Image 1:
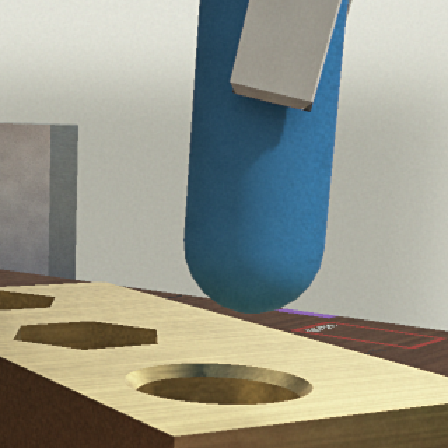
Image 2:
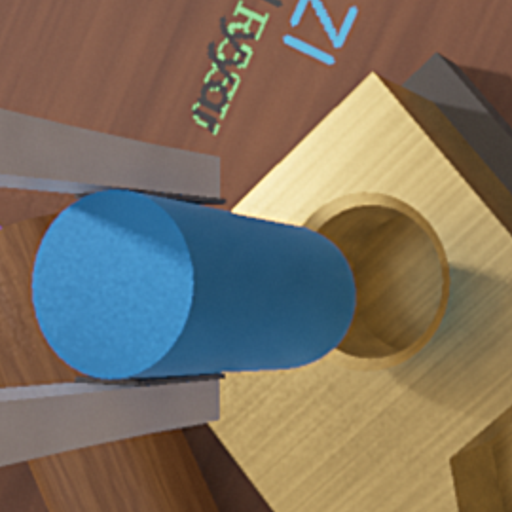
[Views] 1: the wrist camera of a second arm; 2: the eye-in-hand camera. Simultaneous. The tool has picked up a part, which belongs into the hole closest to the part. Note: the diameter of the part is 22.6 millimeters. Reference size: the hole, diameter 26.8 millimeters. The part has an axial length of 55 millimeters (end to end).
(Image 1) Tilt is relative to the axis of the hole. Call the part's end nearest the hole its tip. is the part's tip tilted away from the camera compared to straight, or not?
yes

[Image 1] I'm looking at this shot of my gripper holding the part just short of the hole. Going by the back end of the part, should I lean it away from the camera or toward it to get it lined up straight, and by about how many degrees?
Away from the camera, 2°

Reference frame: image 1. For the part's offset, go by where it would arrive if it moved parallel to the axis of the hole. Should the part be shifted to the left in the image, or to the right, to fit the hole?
It should be shifted to the left.

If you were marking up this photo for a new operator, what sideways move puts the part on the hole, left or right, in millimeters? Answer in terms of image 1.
Left, 4.4 mm

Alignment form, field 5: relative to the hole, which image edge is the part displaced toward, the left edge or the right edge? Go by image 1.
Right edge

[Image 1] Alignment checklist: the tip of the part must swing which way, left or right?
right

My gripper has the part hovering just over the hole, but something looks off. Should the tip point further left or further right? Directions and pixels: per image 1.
Further right.

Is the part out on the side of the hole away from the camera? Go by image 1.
Yes
